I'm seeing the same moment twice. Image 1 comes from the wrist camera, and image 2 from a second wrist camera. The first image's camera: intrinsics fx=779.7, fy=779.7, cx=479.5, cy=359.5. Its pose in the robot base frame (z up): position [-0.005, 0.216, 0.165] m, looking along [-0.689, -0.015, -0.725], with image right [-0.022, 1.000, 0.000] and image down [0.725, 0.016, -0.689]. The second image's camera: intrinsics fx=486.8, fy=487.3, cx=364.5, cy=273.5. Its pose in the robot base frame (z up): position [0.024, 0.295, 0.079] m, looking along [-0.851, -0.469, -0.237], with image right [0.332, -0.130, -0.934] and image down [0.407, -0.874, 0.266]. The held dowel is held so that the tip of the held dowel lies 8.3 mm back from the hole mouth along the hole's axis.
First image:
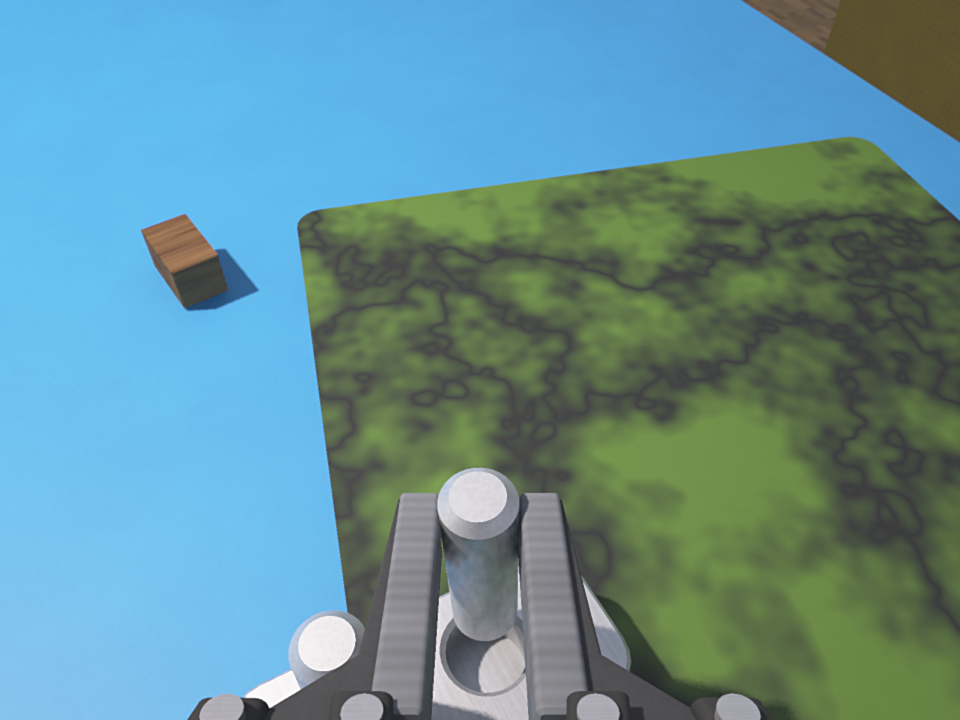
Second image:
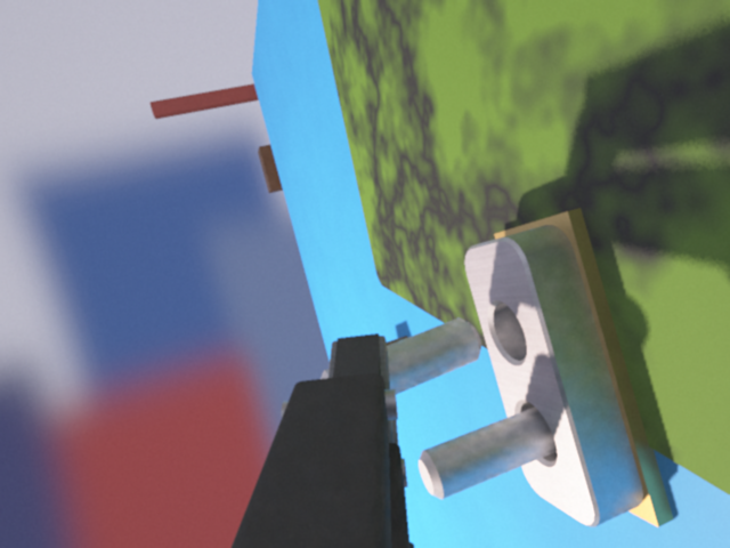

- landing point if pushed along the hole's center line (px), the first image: [485, 631]
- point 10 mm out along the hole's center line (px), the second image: [473, 344]

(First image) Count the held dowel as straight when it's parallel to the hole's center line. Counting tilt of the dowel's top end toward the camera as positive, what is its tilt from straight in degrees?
3°

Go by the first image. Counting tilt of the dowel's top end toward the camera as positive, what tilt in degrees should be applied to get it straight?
-3°

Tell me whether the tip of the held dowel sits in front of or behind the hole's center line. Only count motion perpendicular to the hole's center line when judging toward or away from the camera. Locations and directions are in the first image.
behind

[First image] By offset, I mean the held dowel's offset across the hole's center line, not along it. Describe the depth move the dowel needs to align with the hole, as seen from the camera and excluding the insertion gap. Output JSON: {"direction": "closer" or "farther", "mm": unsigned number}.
{"direction": "closer", "mm": 3}
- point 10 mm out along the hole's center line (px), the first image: [487, 625]
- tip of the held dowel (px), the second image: [472, 337]
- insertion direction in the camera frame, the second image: [0.93, -0.27, 0.24]
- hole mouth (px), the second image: [506, 333]
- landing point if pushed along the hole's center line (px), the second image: [498, 328]

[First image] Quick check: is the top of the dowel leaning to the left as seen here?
Yes.

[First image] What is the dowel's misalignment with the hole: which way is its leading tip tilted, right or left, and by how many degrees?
Right, 2 degrees
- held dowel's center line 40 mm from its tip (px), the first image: [478, 504]
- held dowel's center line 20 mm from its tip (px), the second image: [406, 363]
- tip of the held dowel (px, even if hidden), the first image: [485, 612]
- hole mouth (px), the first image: [486, 648]
